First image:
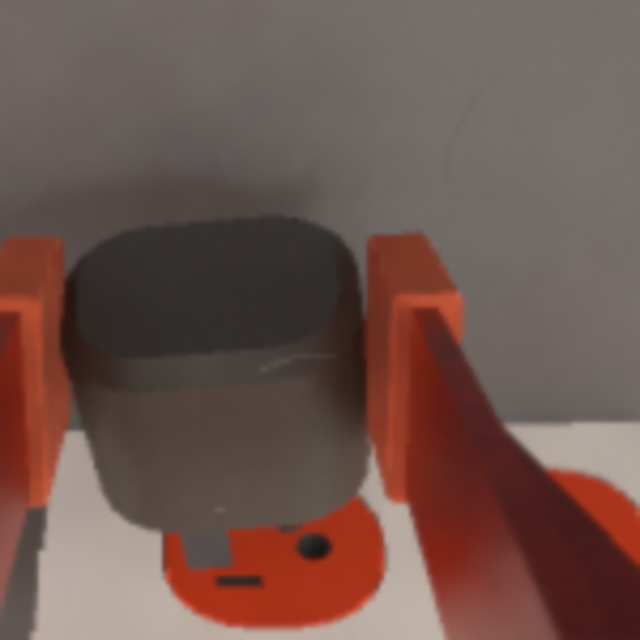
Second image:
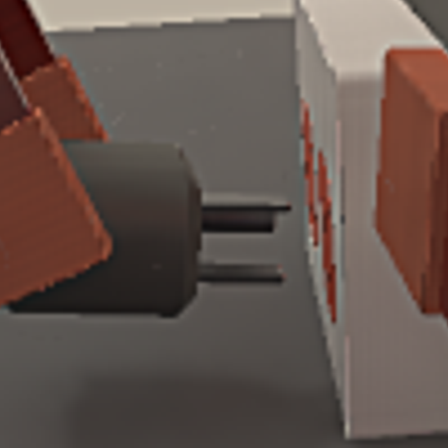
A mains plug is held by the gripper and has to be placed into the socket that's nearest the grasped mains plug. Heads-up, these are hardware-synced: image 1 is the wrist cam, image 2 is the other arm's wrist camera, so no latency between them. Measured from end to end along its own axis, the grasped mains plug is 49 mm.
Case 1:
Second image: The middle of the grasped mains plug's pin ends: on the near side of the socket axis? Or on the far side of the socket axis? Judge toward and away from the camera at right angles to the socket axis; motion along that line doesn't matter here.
near side
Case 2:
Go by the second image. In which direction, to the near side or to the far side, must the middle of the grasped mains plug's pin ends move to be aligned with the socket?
far side
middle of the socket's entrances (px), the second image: [326, 236]
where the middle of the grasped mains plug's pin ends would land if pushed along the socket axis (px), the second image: [328, 227]
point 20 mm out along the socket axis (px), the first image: [276, 451]
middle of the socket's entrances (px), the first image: [273, 547]
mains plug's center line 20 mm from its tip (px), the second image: [166, 227]
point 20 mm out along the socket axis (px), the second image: [215, 244]
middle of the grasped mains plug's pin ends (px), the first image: [246, 524]
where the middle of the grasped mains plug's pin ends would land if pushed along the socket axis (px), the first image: [246, 563]
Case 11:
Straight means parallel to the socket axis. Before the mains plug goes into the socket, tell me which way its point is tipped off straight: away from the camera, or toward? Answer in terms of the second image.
Away
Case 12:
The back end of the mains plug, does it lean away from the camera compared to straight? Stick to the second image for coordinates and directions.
No
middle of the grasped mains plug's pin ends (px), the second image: [279, 230]
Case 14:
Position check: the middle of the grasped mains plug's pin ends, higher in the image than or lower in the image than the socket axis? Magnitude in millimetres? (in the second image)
1.7 mm higher
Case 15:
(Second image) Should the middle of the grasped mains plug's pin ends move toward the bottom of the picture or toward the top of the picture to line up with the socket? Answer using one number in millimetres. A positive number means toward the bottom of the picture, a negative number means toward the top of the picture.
1.7
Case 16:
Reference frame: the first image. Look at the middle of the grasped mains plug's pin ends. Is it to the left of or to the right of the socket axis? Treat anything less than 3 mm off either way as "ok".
left
